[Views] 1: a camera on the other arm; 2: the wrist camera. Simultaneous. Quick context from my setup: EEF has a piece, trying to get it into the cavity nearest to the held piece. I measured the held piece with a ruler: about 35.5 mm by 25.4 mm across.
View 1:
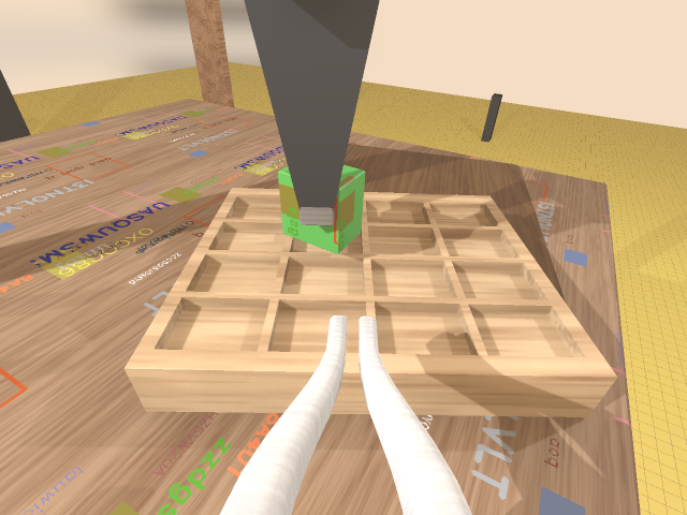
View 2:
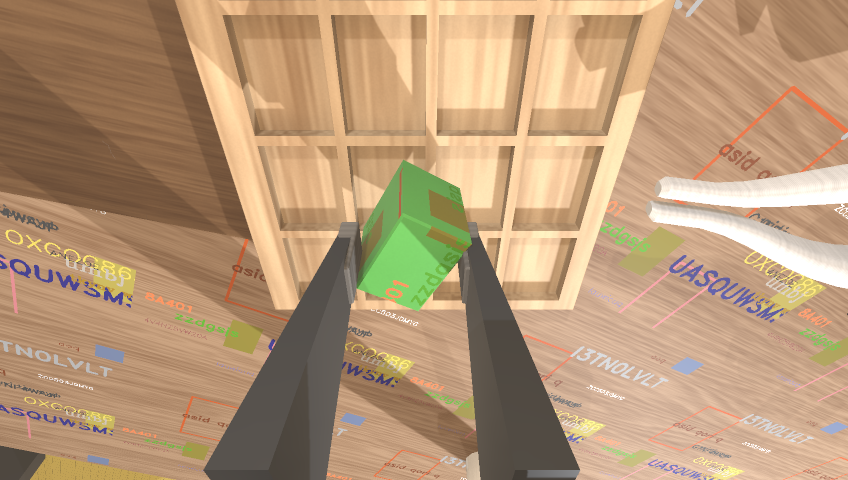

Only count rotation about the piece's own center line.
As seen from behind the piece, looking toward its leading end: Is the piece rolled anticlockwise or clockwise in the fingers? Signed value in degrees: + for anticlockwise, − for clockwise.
-30
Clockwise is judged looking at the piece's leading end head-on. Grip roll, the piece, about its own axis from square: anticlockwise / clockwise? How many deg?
anticlockwise, 30°
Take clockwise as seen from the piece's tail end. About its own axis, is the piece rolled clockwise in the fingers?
yes
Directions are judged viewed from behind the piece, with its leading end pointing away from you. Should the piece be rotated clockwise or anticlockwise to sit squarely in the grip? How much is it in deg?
anticlockwise, 30°
